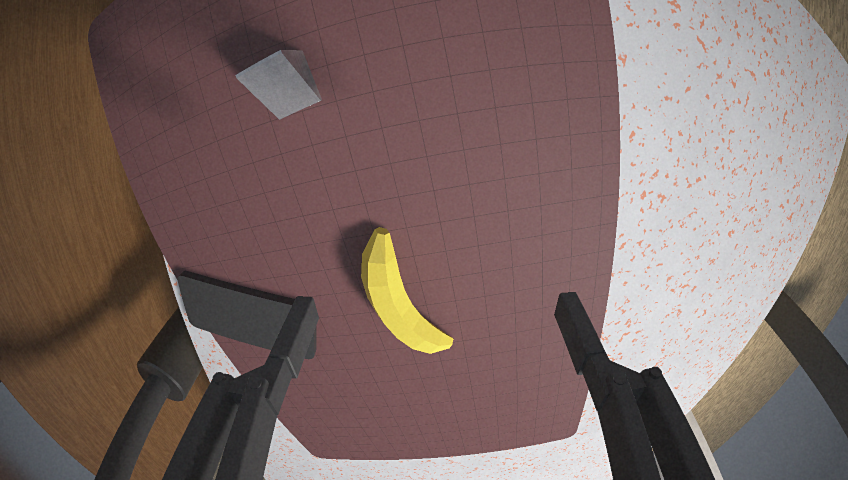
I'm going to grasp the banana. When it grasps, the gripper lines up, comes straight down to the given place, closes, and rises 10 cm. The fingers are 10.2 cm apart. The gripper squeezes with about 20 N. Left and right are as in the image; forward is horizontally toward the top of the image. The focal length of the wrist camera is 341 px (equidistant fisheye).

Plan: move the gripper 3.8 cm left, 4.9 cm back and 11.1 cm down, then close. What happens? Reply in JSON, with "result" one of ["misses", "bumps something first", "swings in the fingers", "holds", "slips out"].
{"result": "holds"}

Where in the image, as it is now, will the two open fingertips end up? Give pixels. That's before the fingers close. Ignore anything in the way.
[320, 260] and [450, 258]
